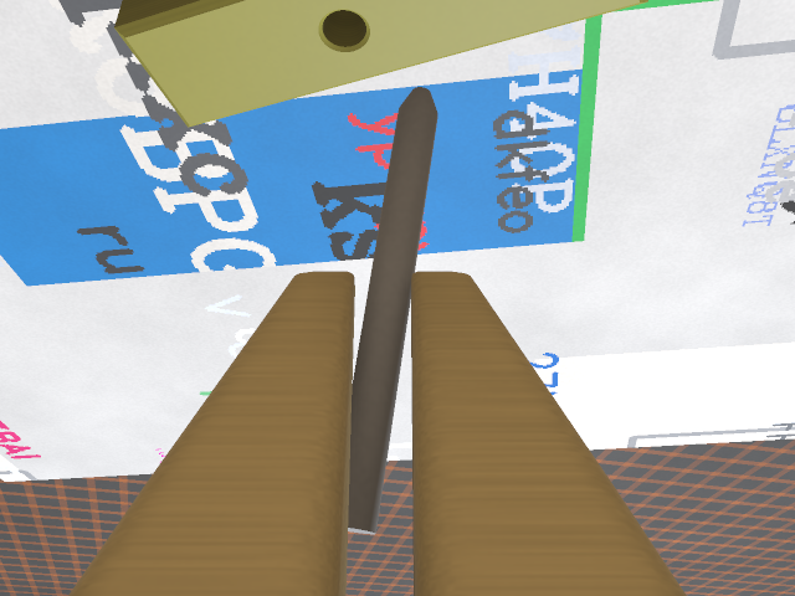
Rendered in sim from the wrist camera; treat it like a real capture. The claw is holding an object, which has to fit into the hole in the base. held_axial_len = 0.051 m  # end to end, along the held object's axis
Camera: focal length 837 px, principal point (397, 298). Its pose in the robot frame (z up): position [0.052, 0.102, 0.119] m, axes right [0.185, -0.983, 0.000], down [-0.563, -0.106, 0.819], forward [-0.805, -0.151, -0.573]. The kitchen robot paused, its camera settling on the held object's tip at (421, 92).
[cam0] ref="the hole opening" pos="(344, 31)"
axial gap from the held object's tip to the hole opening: 0.0029 m
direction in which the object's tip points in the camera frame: [0.14, -0.93, 0.34]

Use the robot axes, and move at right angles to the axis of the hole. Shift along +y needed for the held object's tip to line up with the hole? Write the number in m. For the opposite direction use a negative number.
+0.0101
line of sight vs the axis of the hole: 37 deg
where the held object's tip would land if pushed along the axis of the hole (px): (421, 76)

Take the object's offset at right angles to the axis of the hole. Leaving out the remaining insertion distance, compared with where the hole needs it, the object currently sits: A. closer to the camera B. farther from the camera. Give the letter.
B
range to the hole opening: 10.2 cm

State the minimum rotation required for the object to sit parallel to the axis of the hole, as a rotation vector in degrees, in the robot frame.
[6, 16, 0]

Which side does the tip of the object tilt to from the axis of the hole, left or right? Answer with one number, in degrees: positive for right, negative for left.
+8

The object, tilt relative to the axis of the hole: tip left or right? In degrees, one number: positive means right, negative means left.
+8
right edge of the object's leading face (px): (430, 94)

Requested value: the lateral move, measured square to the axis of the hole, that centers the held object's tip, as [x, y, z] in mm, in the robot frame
[4.8, 10.1, 0.0]
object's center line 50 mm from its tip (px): (354, 517)

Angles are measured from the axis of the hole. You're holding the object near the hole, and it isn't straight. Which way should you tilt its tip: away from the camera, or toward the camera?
away
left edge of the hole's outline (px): (322, 30)

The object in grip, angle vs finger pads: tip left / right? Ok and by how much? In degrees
right, 8 deg
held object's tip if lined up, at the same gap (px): (343, 47)
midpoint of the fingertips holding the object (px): (382, 282)
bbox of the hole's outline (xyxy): [322, 12, 366, 49]
